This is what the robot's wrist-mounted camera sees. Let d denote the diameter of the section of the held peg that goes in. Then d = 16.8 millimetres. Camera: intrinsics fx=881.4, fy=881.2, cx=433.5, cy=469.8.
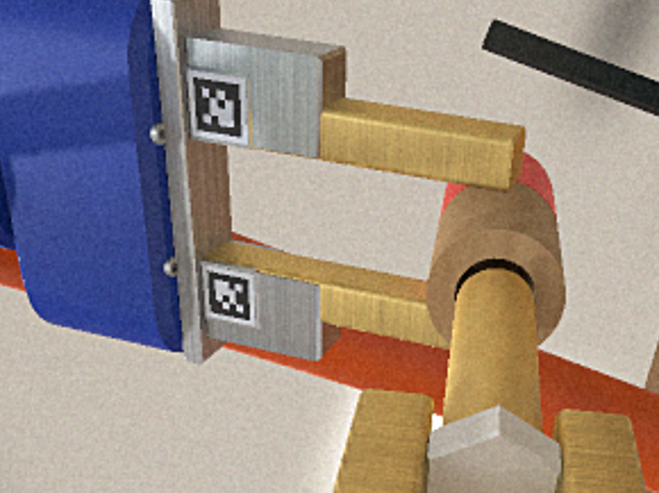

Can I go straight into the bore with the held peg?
Yes. It's lined up and straight, so push it straight in.

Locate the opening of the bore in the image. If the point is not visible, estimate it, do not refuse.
(495, 297)

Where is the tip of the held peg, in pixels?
(495, 304)

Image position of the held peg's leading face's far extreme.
(494, 336)

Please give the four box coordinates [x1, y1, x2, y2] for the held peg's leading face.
[460, 271, 530, 336]

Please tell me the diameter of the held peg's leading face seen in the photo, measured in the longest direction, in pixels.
70 px

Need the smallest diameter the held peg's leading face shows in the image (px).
65 px

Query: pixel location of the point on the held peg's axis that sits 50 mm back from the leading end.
(491, 427)

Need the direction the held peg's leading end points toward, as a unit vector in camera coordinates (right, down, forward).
[0.07, -0.57, 0.82]

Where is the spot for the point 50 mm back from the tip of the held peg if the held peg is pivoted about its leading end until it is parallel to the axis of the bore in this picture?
(490, 428)

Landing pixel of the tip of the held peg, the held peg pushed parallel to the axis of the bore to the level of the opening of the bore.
(495, 297)

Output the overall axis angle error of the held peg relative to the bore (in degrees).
0°
